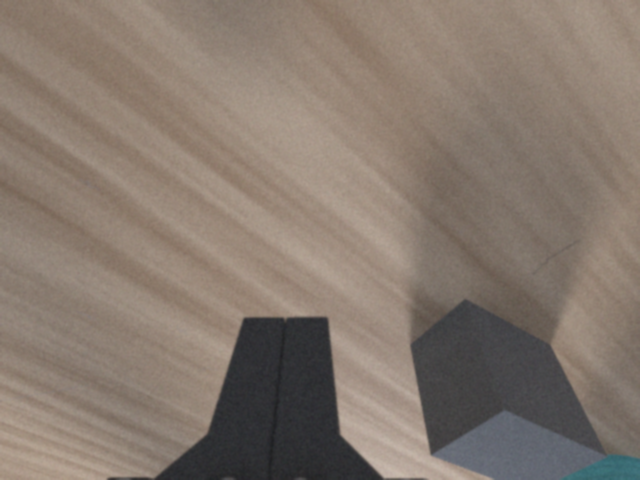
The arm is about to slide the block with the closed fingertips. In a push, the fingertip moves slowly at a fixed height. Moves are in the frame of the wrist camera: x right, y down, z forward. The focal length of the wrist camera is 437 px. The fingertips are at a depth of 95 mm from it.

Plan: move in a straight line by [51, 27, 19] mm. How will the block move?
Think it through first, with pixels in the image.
The push goes from [287, 337] to [487, 423].
In the image, it goes mostly right.
The center of mass is at [497, 394]. Projected to the push's height, it's at [510, 433].
The push's line passes through the center of mass.
Pushing right, through the center of mass, slides it with almost no turn.
Answer: It slides along with almost no turn.
